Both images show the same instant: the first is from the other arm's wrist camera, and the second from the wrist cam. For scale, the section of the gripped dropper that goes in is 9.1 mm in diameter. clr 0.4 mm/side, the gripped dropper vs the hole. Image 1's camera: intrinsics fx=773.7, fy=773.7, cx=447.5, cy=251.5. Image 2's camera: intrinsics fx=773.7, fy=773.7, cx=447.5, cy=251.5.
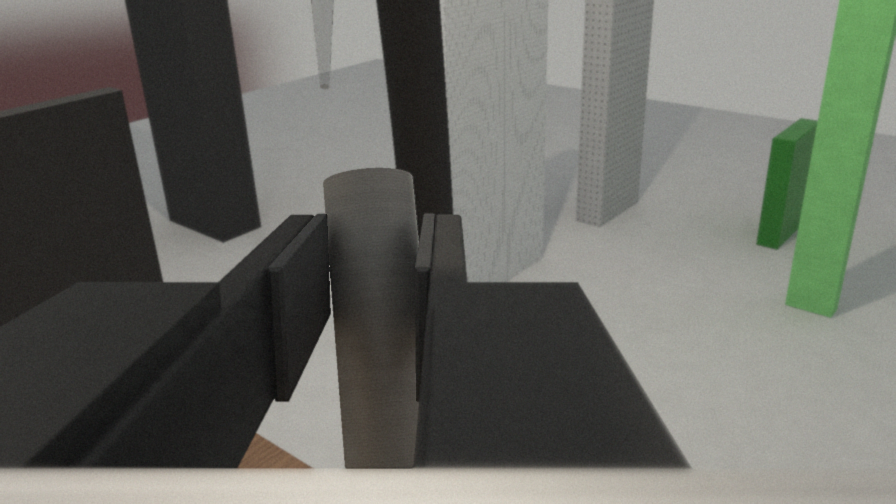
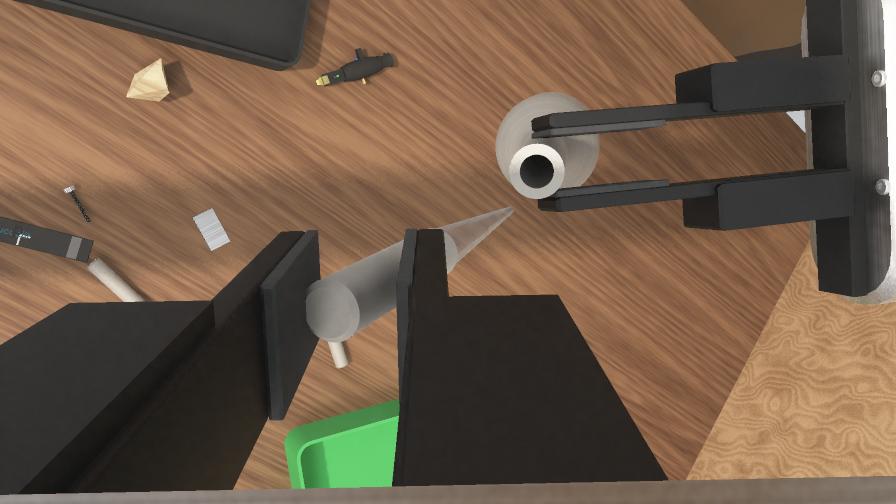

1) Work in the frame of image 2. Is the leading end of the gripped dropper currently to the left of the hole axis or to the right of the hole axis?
Left
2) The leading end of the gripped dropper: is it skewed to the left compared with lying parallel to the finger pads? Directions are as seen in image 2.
No
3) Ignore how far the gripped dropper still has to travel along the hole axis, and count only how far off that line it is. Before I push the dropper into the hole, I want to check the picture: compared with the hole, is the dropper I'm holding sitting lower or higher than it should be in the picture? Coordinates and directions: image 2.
lower
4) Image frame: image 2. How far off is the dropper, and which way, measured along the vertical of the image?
7.8 mm toward the bottom
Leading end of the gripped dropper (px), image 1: (324, 86)
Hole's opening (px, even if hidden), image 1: (368, 180)
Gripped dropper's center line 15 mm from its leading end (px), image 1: (323, 22)
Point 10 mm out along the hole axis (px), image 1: (363, 127)
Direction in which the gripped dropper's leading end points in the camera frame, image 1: [0.08, 0.93, -0.37]
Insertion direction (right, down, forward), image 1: [0.10, 0.98, -0.17]
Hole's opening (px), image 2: (536, 171)
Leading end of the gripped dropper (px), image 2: (510, 209)
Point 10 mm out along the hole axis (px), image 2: (535, 175)
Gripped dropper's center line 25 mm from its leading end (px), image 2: (480, 226)
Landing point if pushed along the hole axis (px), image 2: (516, 198)
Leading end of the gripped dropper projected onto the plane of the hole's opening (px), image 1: (333, 193)
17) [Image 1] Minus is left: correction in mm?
6.4 mm
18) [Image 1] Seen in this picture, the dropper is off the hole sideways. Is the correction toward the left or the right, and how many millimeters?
Toward the right, 6.4 mm
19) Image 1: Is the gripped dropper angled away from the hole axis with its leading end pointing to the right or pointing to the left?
Left
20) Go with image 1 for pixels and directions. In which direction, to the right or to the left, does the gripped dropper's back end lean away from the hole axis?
Right
